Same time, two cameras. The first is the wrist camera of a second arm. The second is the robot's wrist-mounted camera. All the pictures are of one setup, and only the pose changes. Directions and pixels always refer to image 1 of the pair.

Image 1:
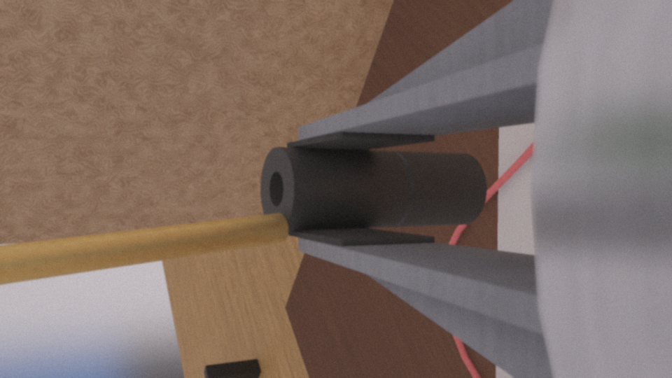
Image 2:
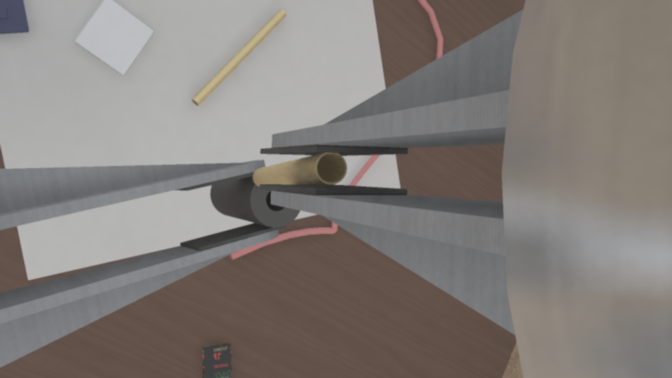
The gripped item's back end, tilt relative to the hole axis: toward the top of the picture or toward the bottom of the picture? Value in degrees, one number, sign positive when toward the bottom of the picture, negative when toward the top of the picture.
5

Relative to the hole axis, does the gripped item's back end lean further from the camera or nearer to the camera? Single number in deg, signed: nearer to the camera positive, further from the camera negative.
10

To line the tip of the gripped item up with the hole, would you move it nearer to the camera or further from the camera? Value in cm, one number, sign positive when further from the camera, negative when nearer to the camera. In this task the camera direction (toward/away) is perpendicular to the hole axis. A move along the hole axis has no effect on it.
0.36
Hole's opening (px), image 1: [276, 189]
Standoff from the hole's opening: 0.08 cm

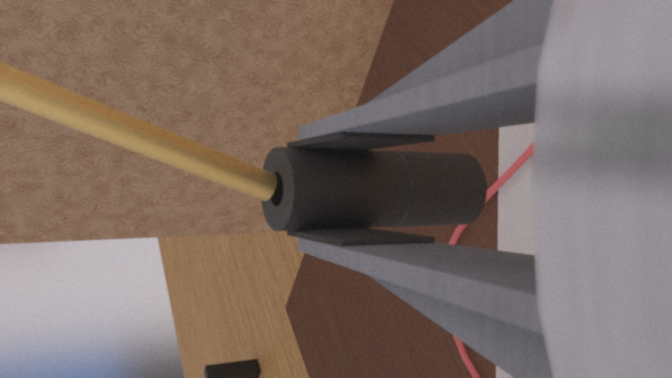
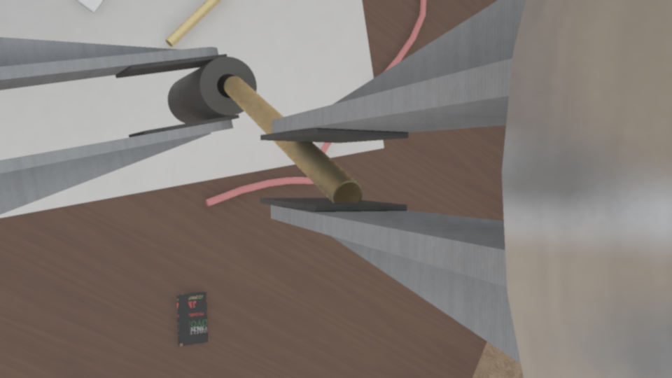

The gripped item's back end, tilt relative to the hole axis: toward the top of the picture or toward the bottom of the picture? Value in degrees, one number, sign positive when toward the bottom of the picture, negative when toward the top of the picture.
-19

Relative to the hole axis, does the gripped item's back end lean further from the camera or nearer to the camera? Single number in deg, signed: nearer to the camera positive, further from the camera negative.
5

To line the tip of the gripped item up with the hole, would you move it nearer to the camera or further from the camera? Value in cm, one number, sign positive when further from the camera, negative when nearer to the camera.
-0.14
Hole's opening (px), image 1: [276, 189]
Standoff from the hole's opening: 0.13 cm

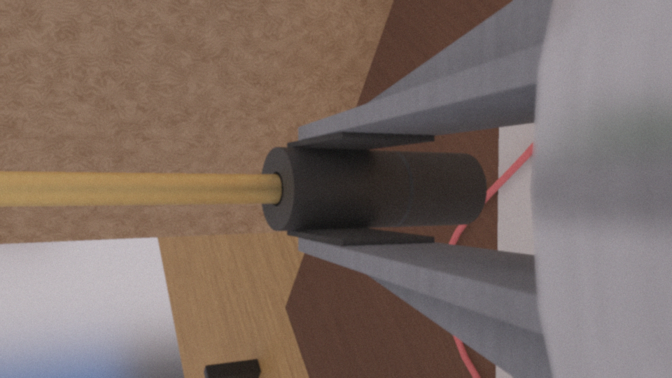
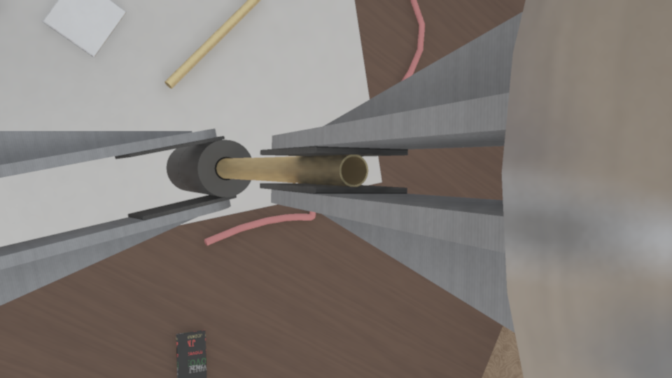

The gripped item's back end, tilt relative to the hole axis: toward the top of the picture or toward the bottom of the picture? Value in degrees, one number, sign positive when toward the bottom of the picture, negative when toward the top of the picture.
0

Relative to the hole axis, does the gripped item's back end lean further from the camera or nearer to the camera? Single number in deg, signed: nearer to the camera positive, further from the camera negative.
0

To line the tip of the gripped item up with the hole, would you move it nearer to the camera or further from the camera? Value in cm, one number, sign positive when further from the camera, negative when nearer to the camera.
0.00
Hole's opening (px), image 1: [276, 189]
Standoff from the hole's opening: 0.01 cm
